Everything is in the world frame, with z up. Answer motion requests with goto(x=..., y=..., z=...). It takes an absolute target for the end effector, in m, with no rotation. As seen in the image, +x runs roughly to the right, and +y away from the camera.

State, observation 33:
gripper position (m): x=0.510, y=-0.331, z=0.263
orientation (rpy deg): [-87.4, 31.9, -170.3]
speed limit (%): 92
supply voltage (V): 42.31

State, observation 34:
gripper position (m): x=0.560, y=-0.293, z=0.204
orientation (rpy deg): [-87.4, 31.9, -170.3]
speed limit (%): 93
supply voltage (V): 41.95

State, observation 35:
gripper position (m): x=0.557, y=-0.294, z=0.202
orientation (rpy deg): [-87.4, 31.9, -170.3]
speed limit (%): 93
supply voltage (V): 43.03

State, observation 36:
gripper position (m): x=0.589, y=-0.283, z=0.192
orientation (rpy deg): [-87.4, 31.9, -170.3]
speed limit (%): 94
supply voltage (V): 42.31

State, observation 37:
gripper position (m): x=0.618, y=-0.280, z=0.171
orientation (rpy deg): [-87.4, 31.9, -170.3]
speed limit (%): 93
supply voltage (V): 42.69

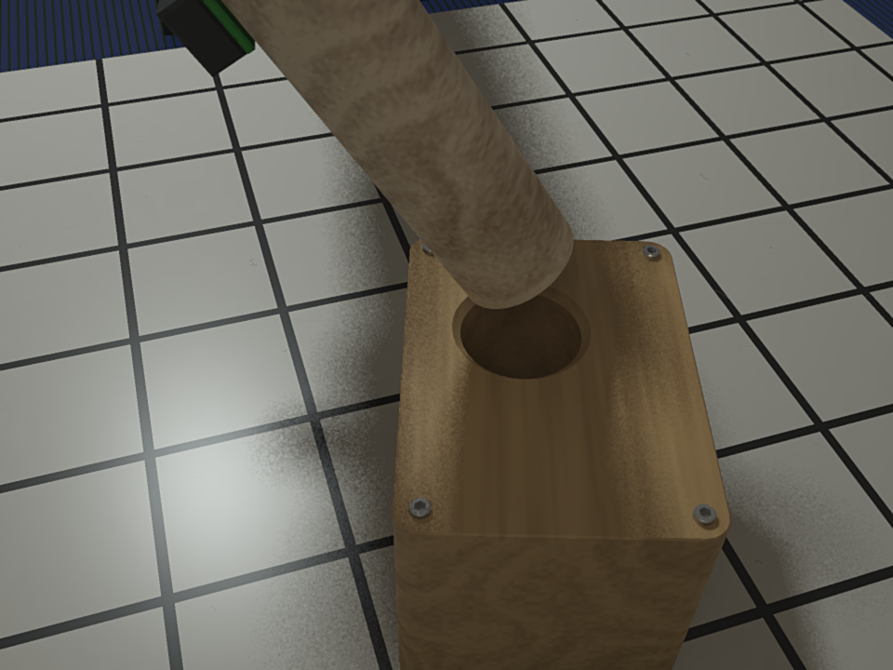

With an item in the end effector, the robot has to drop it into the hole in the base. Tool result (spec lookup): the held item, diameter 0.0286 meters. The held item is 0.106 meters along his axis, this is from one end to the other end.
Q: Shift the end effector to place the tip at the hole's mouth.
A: goto(x=0.620, y=-0.289, z=0.157)
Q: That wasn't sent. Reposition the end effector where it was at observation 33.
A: goto(x=0.510, y=-0.331, z=0.263)
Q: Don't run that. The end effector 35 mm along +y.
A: goto(x=0.618, y=-0.245, z=0.171)
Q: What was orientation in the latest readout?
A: [-87.4, 31.9, -170.3]
